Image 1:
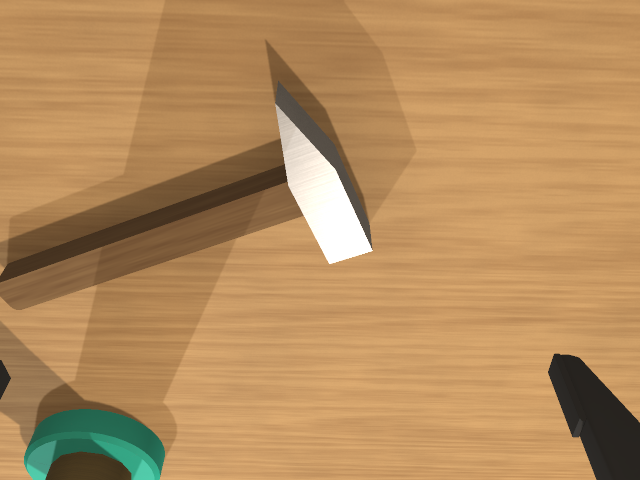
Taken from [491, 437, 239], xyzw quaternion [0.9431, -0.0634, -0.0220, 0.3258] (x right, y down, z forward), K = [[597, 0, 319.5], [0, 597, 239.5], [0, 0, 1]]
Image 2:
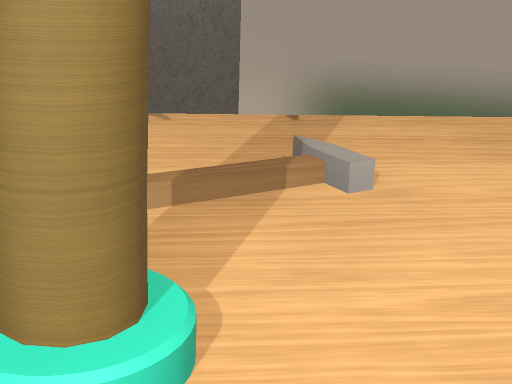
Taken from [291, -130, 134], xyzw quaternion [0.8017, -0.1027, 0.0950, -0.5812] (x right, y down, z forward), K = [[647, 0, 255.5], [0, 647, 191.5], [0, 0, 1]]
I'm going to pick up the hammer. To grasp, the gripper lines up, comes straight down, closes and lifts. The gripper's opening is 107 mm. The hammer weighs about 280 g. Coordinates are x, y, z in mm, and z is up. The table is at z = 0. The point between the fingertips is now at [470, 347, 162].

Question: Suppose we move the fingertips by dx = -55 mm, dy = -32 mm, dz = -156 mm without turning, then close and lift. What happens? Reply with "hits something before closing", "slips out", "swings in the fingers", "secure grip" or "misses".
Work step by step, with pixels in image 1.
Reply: Open fingertips: [67, 150] and [308, 146]
Their height above the table: 6 mm
Way in: a finger hits the hammer at [310, 159].
Answer: hits something before closing

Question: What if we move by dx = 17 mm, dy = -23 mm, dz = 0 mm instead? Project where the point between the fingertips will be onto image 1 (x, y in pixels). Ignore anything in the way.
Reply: [372, 427]

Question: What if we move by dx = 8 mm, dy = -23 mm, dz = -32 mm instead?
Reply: [328, 323]
